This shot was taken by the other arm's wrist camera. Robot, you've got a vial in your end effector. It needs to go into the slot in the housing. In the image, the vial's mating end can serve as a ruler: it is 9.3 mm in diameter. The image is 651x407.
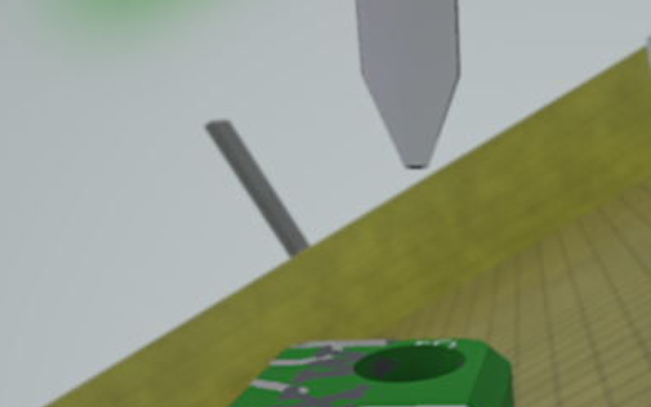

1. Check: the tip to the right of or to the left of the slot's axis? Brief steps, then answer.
Tip at [416, 167], slot at [410, 362]
Gap along the axis ≈ 19.2 mm
Pushed straight in, it lands at [436, 354]
Its miss has a component of 27.0 px to the right
Scale that way ≈ 9.47 px/mm
Offset = 27.0 / 9.47 = 2.9 mm
So: right
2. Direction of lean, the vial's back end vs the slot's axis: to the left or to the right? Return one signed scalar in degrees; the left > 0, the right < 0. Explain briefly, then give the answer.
Tip at [416, 167]
10 mm back along its center line: [410, 55]
If it were straight, that would be at [404, 55]
The difference has a component of 5.7 px to the right
At about 10.78 px/mm, that's 5.7 / 10.78 = 0.5 mm
Its back end leans asin(0.5 / 10) = 3° that way, so its tip points to the left
So: -3
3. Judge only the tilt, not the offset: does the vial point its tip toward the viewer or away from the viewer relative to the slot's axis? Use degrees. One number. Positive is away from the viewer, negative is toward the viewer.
-1
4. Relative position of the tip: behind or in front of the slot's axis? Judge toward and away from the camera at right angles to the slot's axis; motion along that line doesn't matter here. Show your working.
Tip at [416, 167], slot at [410, 362]
Gap along the axis ≈ 19.2 mm
Pushed straight in, it lands at [436, 354]
Its miss has a component of 6.2 px away from the viewer
Scale that way ≈ 3.04 px/mm
Offset = 6.2 / 3.04 = 2.0 mm
So: behind
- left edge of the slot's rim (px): [353, 367]
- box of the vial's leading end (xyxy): [404, 165, 428, 168]
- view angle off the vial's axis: 83°
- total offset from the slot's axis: 3.5 mm
